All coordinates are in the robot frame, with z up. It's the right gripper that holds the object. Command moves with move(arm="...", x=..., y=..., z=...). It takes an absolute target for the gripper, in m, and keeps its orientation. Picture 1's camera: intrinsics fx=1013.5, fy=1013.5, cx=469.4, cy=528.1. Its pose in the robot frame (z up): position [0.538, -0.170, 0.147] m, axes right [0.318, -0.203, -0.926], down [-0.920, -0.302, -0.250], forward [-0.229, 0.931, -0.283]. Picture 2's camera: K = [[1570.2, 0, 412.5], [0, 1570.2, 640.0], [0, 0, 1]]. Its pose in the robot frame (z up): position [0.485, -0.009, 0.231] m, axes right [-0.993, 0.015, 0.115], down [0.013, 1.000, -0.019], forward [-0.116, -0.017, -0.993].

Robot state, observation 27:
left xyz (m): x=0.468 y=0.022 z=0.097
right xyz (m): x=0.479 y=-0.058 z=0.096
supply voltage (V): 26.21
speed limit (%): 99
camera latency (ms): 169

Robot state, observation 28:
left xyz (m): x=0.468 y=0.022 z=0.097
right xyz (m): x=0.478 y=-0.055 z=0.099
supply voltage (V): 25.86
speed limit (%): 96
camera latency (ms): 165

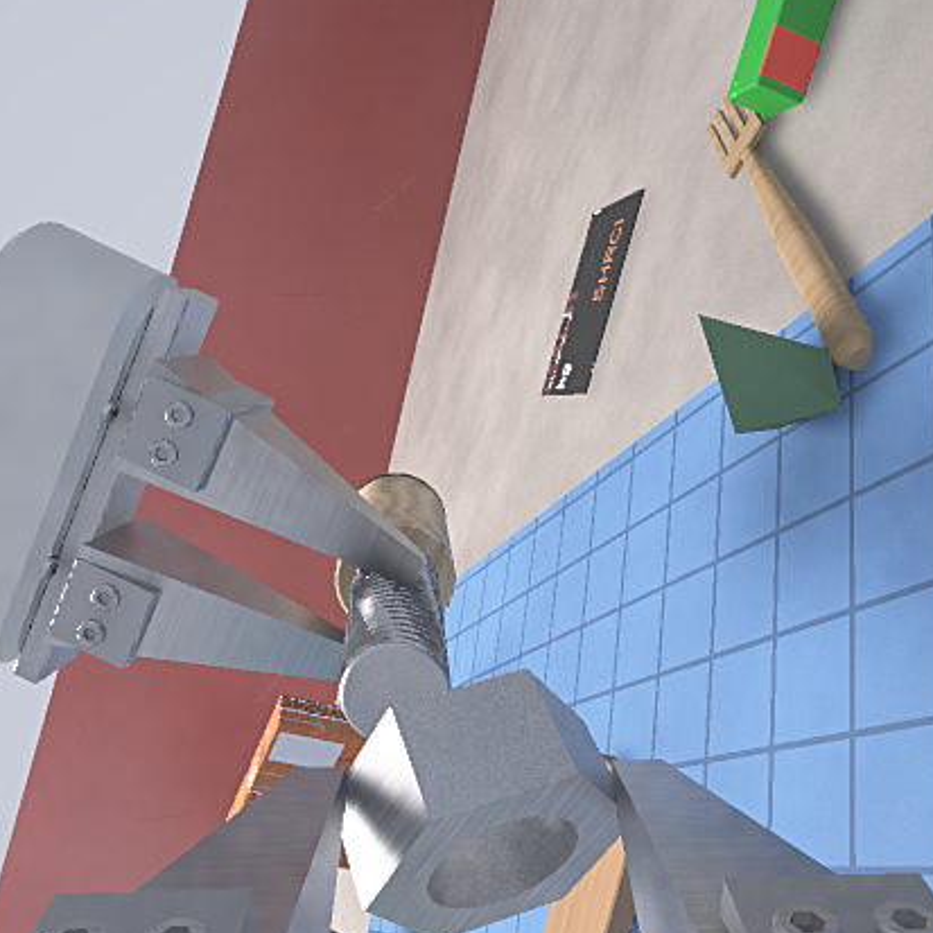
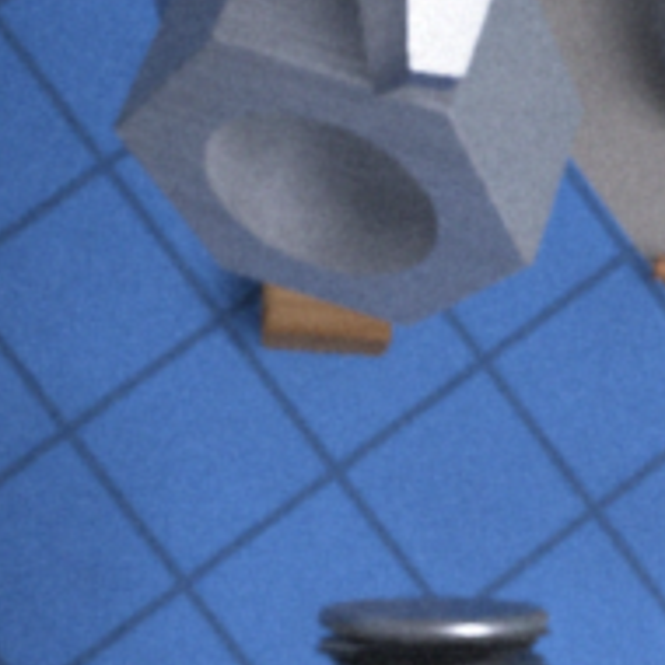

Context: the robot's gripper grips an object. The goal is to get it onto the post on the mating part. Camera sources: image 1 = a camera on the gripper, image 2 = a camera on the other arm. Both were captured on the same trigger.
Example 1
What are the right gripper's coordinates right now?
x=0.478 y=-0.055 z=0.099
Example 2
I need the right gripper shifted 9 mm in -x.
move(arm="right", x=0.469, y=-0.055, z=0.099)
